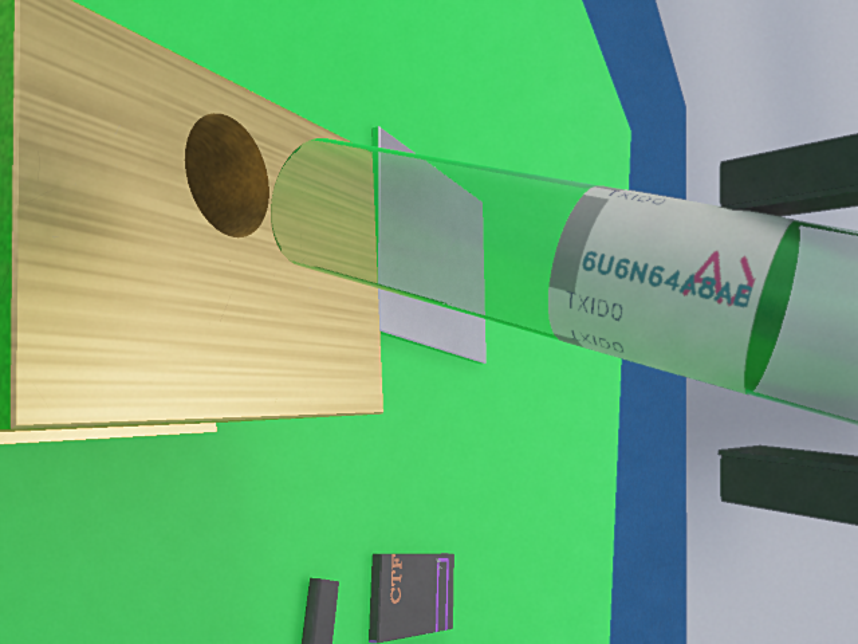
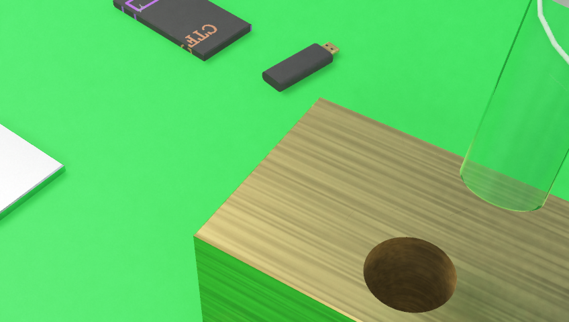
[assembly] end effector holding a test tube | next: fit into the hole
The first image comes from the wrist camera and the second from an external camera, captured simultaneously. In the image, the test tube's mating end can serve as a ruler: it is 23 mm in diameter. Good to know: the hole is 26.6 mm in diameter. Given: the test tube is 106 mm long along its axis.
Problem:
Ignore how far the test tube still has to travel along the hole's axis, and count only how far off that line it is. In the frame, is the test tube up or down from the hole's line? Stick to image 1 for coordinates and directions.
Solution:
It's down from the line in the frame.
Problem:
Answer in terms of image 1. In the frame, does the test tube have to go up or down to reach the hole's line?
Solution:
It has to go up in the frame.
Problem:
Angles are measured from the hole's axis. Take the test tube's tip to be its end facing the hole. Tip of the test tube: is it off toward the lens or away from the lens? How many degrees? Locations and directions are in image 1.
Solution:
Away from the lens, 10°
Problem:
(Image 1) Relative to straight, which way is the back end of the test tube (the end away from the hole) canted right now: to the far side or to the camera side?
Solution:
Camera side
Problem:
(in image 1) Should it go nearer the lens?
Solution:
No
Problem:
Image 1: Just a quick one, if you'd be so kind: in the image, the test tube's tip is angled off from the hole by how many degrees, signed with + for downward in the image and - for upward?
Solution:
-18°
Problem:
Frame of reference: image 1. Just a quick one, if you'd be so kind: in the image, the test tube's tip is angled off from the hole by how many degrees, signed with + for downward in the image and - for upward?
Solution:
-18°
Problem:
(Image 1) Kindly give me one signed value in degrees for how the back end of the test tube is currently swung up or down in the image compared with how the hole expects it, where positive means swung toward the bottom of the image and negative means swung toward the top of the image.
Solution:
+18°
